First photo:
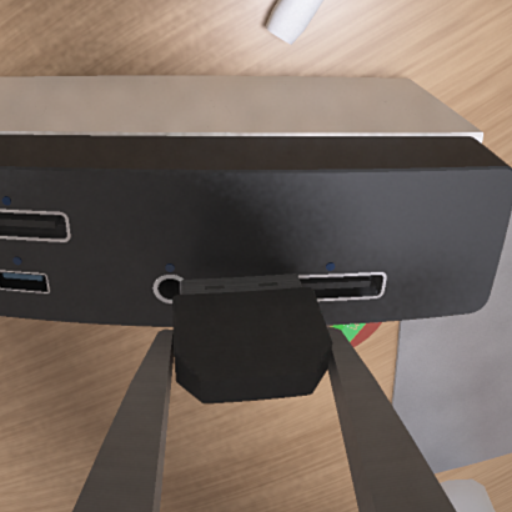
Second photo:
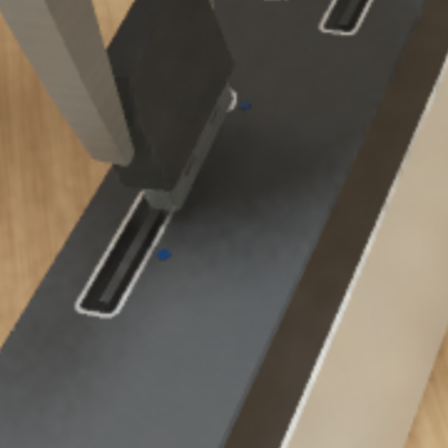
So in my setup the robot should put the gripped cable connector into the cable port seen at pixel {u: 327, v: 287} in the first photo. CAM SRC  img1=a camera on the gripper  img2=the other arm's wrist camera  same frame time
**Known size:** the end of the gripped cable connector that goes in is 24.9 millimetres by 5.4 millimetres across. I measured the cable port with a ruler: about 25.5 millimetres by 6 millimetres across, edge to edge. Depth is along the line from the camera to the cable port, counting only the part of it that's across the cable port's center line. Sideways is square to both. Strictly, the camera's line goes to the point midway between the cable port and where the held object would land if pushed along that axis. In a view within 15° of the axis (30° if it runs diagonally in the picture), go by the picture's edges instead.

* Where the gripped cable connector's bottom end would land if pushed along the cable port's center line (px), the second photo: (197, 164)
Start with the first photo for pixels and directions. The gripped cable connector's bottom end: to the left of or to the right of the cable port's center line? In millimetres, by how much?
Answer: Left, 18.6 mm
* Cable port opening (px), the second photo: (130, 249)
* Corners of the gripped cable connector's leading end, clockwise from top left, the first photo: (179, 279), (298, 272), (296, 292), (180, 298)
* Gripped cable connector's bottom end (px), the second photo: (193, 151)
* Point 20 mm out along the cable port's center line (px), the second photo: (99, 161)
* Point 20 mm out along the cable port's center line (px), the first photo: (345, 346)
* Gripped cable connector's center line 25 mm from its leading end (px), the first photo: (255, 374)
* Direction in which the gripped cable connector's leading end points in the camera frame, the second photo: [0.15, 0.67, 0.73]
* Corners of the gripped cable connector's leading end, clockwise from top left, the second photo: (206, 94), (235, 96), (179, 212), (149, 208)
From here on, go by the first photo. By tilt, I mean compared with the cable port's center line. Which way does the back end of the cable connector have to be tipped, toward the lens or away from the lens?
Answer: Toward the lens
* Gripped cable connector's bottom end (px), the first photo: (239, 286)
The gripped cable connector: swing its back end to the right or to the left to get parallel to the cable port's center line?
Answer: Left
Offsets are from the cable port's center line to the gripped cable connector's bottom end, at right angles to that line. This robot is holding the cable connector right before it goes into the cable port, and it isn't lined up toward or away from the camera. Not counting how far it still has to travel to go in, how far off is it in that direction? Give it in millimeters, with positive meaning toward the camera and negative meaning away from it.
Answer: +7.0 mm
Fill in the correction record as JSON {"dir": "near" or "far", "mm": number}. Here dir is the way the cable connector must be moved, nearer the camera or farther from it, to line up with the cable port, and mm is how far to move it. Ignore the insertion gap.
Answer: {"dir": "far", "mm": 7.0}
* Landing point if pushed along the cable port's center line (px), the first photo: (238, 278)
